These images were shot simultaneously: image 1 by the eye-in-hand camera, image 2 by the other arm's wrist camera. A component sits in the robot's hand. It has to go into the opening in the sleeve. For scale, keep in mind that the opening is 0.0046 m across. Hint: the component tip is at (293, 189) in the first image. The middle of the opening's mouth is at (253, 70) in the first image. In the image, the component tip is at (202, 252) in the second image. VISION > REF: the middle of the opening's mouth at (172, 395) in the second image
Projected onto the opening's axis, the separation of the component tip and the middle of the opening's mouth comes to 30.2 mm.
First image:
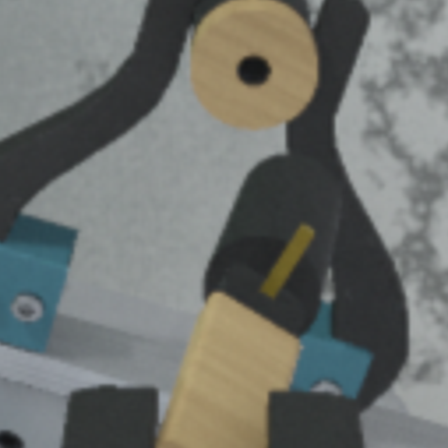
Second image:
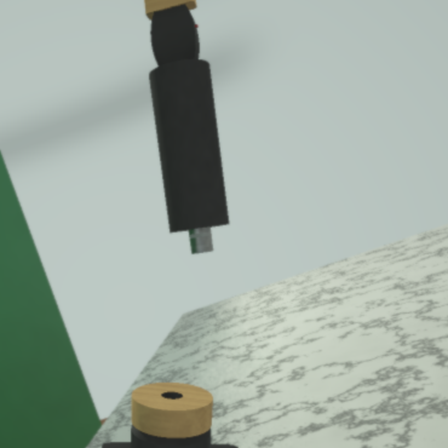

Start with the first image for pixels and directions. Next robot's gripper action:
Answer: Tilt the component's tail end 7 degrees to the right and 8 degrees away from the viewer, pivoting on its tip. Move the component 4 mm to the left and 4 mm toward the viewer. Then slide it straight in.
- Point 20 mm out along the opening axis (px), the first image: (256, 127)
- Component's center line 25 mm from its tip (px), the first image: (271, 260)
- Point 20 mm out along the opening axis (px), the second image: (175, 301)
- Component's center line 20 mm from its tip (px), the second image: (189, 148)
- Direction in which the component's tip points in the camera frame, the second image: [0.14, 0.99, 0.10]
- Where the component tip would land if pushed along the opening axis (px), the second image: (196, 400)
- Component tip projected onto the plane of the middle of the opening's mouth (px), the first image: (284, 96)
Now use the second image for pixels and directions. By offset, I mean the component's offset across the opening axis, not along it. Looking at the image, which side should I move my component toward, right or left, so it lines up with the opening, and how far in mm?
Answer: Left, 5 mm
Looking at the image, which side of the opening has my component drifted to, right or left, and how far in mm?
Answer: Right, 5 mm
